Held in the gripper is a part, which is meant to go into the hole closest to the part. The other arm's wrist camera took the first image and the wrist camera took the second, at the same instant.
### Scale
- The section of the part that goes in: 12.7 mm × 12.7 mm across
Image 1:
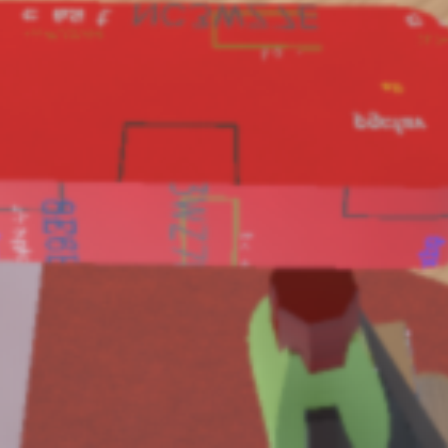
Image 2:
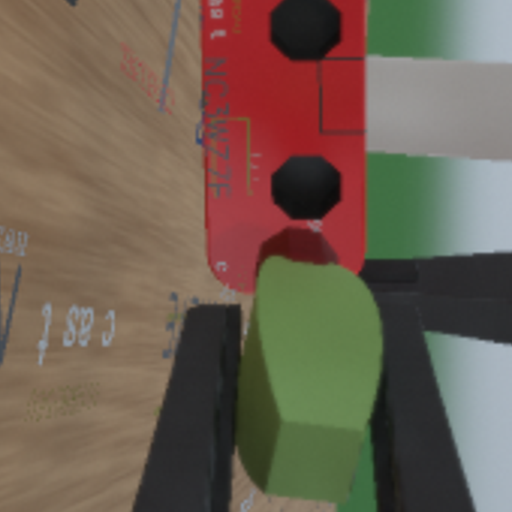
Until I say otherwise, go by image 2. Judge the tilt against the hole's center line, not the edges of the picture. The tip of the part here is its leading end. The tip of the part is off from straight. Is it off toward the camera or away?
toward

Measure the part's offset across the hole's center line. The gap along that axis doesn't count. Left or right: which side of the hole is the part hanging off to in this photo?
left

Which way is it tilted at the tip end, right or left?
left

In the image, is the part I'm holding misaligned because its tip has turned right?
No

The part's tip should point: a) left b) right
b

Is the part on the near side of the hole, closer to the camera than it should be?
No
